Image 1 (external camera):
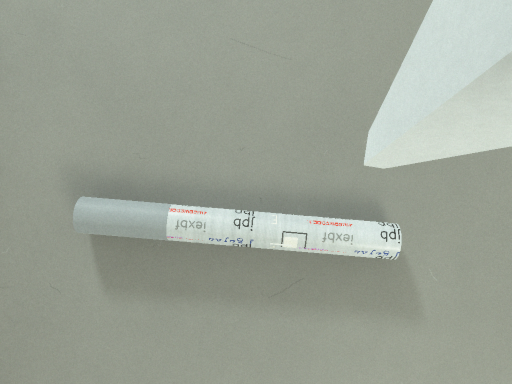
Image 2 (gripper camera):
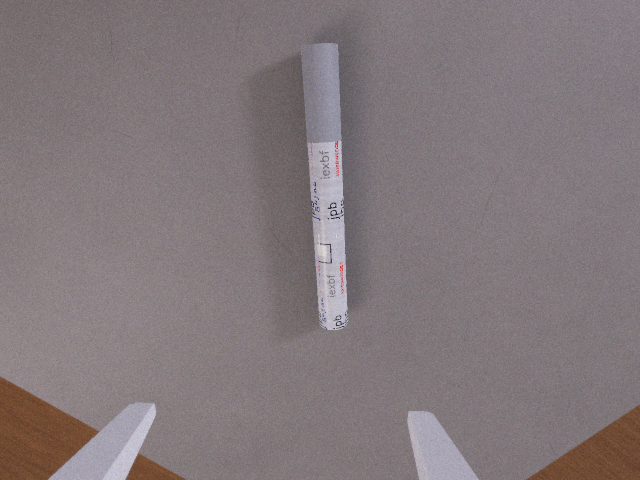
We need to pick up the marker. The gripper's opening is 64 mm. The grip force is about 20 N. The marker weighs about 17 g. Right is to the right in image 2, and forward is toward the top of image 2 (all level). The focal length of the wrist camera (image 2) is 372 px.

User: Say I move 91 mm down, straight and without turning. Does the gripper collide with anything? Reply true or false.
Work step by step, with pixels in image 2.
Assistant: Path of the gripper's tip: [281, 411] to [303, 263]
Height above the table: 117 mm to 25 mm
Nothing is in the way.
Answer: false

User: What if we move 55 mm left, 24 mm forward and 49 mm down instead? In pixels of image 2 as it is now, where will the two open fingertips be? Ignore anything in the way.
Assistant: [53, 246] and [231, 250]
